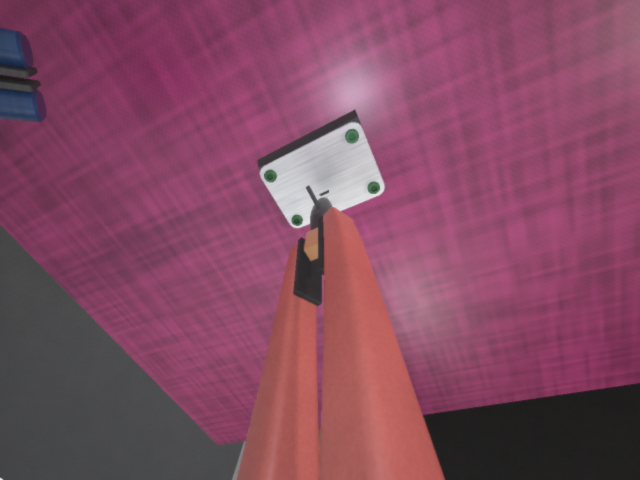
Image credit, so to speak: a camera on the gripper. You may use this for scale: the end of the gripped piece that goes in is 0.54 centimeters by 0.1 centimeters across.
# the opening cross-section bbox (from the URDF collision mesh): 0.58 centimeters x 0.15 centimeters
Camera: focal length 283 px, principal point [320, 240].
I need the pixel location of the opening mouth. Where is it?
[324, 193]

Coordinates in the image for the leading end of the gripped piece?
[323, 198]

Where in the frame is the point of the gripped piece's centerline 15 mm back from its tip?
[322, 211]

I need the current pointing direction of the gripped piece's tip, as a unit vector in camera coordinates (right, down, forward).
[0.04, -0.50, 0.86]

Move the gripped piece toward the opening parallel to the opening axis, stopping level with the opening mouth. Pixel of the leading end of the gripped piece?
[324, 193]
